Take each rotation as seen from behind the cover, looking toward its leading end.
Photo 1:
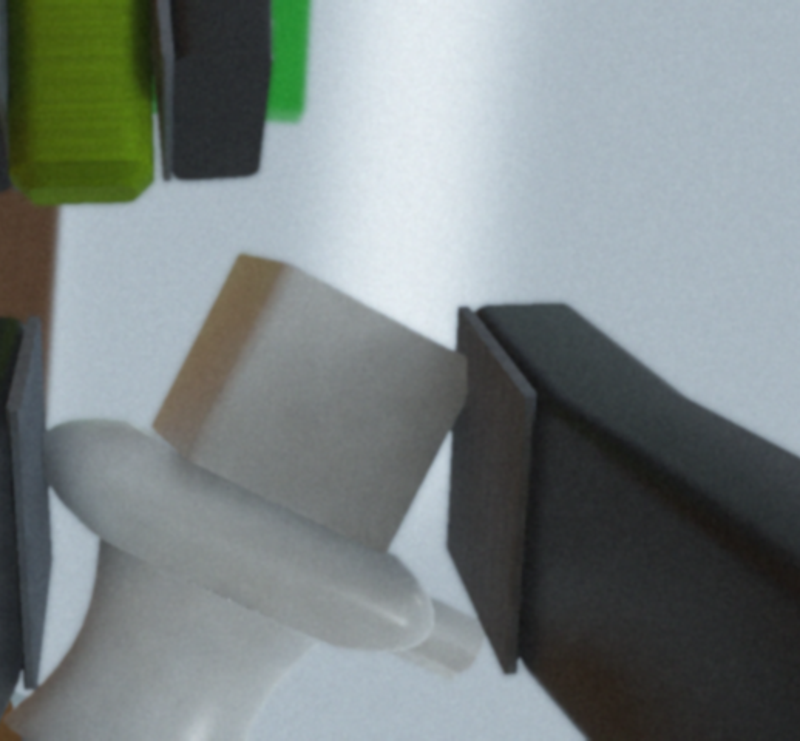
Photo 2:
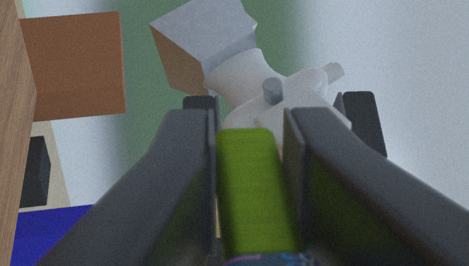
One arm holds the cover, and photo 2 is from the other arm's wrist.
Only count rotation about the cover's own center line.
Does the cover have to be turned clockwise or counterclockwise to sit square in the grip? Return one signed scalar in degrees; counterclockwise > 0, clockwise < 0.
12
